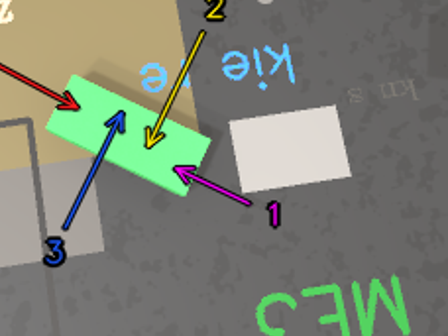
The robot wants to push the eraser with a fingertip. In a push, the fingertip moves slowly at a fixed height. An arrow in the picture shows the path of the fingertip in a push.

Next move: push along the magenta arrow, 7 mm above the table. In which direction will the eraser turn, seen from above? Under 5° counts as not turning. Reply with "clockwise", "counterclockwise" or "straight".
straight
